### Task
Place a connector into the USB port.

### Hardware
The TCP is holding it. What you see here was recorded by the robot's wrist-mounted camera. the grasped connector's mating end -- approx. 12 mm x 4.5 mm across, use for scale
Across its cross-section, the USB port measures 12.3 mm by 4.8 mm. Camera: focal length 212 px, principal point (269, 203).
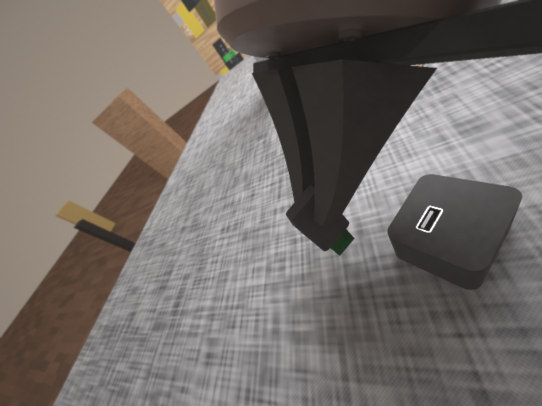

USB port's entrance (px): (429, 218)
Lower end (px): (344, 245)
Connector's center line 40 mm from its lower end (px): (302, 204)
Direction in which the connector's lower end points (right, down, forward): [0.63, 0.54, 0.56]
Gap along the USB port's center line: 2 mm
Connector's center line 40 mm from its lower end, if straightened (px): (313, 202)
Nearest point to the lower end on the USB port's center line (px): (429, 216)
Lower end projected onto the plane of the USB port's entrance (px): (345, 246)
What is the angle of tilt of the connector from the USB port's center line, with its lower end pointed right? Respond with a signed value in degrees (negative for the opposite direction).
7
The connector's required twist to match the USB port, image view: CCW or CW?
CCW
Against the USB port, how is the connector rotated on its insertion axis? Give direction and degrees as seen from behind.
Clockwise 9°
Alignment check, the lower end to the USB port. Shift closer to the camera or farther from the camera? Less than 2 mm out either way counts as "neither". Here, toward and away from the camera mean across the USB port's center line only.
Farther
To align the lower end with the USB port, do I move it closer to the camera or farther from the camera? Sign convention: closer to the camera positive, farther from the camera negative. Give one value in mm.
-3
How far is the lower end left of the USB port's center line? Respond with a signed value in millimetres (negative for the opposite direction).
39
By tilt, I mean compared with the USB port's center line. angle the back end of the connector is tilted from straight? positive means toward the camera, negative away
-2°
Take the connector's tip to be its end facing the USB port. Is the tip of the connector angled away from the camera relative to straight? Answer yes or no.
no
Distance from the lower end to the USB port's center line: 40 mm
